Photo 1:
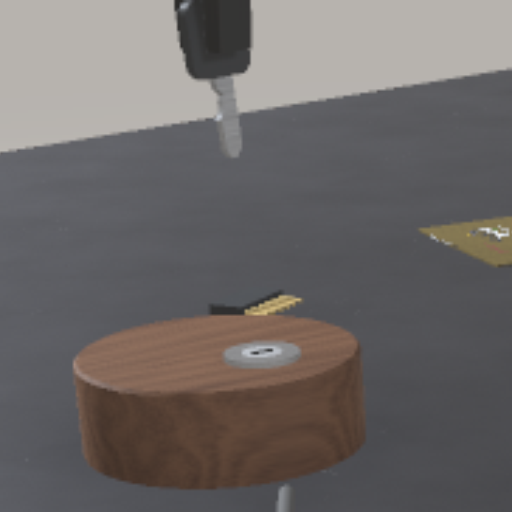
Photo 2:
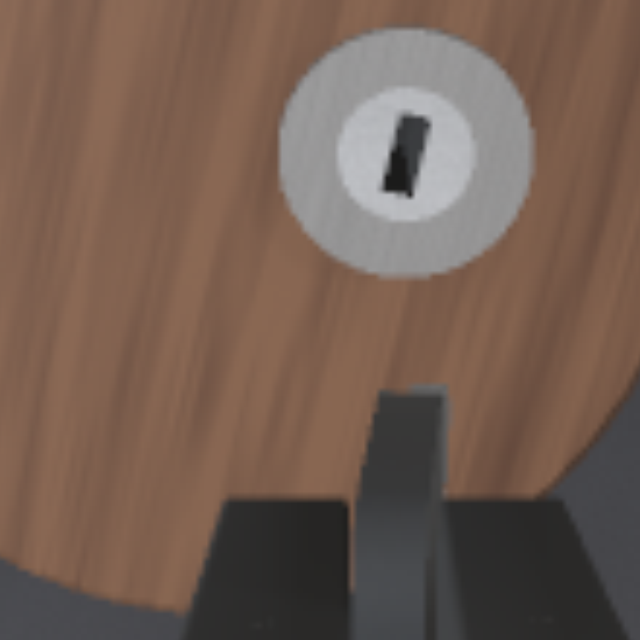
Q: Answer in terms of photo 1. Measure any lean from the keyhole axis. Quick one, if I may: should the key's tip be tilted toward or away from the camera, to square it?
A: Away
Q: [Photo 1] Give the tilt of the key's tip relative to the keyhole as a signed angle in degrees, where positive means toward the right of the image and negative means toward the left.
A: +4°
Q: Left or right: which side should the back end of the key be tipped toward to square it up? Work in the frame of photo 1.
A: Right
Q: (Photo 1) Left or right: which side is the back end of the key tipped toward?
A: Left
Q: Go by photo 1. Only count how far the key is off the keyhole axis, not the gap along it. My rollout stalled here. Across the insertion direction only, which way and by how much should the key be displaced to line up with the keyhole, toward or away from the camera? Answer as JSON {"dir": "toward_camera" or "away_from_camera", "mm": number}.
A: {"dir": "away_from_camera", "mm": 3.4}
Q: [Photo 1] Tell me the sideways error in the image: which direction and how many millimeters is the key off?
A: Left, 4.3 mm
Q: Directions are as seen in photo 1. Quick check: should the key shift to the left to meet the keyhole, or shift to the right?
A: It should shift to the right.
